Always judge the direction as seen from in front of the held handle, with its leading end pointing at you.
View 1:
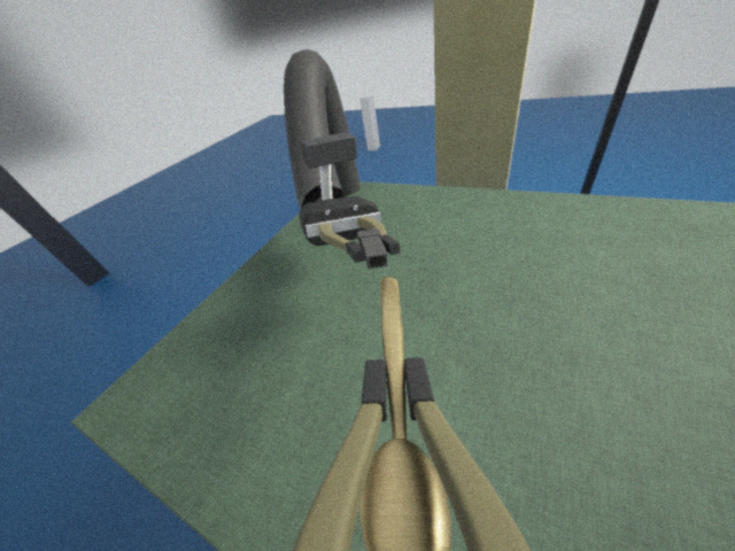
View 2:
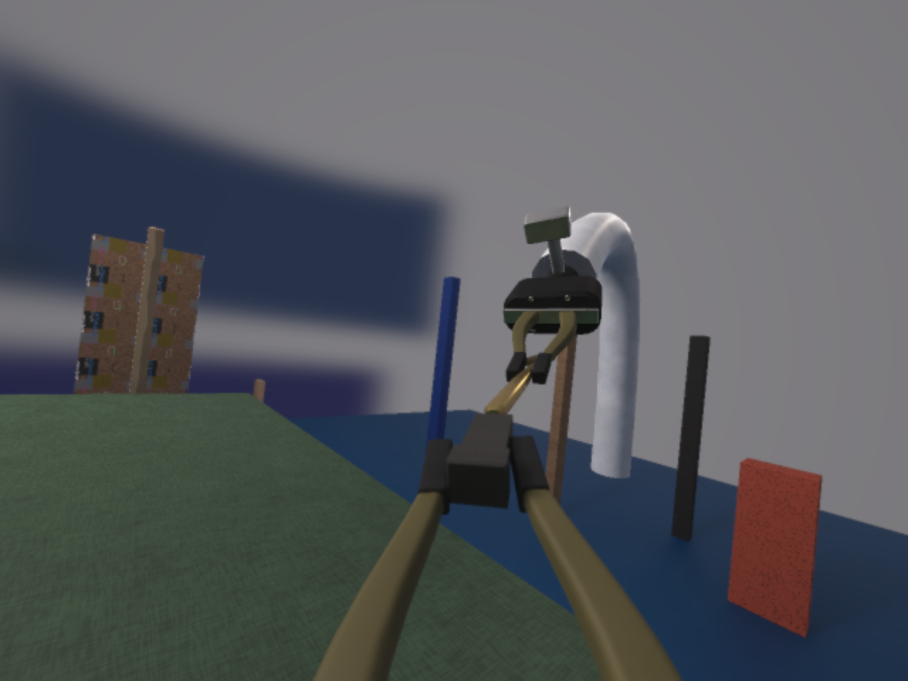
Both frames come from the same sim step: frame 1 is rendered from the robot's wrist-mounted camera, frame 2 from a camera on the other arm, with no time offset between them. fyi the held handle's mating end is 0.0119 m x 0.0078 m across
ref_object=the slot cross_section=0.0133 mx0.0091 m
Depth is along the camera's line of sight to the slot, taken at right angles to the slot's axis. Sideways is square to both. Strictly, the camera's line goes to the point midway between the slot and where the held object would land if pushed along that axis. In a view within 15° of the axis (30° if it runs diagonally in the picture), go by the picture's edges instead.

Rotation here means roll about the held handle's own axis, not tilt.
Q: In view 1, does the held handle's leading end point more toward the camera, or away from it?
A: away
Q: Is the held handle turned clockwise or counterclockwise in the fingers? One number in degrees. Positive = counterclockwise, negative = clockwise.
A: +9
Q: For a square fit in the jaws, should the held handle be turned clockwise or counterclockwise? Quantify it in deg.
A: 9 degrees clockwise
